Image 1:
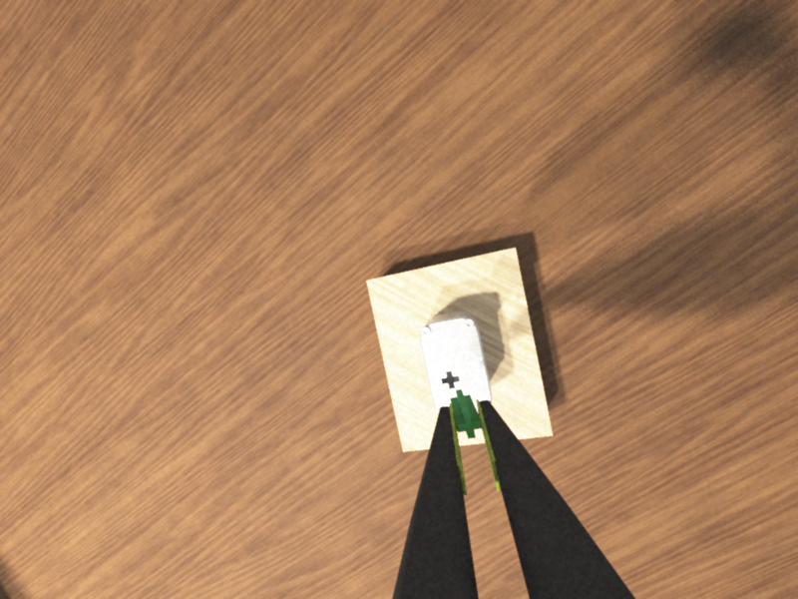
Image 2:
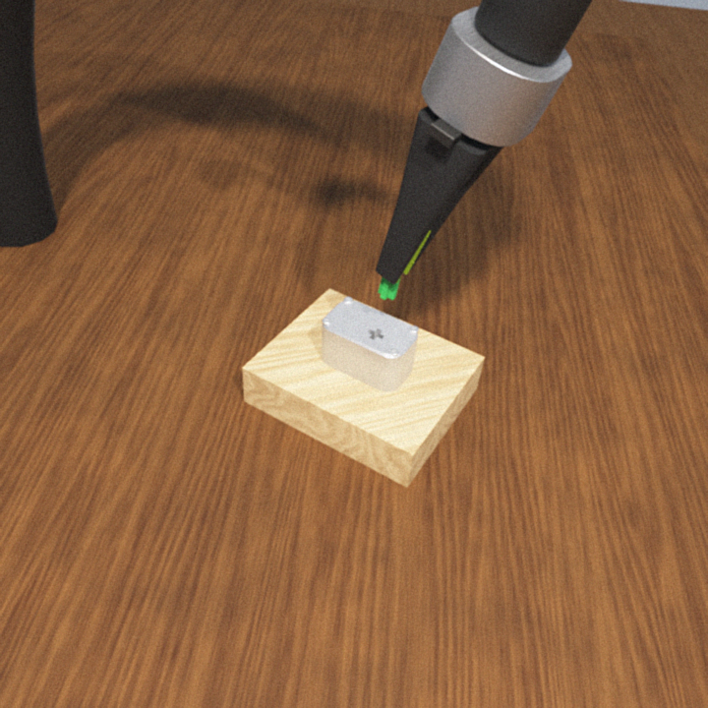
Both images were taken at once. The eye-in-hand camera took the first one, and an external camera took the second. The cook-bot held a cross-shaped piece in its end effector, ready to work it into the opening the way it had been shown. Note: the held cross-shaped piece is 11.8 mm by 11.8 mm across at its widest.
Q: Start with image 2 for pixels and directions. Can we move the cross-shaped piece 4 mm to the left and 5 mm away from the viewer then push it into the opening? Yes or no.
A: No. That move goes the wrong way. Tilt the cross-shaped piece's tail end 6° to the left and 5° toward the viewer, pivoting on its leading end. Move the cross-shaped piece 4 mm to the left and 5 mm toward the viewer. Then push it straight in.
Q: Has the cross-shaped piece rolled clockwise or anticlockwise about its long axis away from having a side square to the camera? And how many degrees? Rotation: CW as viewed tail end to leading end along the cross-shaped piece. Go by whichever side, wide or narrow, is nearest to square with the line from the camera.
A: Clockwise, 22°
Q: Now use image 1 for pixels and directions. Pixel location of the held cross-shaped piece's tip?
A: [460, 398]
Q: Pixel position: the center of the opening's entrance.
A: [450, 380]
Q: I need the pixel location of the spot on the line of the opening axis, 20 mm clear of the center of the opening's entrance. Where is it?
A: [449, 390]
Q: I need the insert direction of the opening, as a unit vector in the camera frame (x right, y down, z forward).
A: [0.19, -0.07, 0.98]
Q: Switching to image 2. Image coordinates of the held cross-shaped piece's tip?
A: [386, 295]
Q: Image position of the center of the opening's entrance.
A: [375, 334]
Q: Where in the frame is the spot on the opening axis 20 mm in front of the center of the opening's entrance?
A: [378, 312]
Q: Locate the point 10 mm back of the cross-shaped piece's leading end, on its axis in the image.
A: [389, 283]
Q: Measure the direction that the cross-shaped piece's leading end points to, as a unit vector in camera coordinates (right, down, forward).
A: [-0.19, 0.77, 0.61]
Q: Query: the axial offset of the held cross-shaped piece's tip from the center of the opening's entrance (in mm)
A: 31 mm
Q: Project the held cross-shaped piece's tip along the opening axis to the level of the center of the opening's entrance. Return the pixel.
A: [382, 330]
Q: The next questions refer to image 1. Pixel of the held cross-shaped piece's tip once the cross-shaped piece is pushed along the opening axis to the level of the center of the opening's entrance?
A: [460, 381]
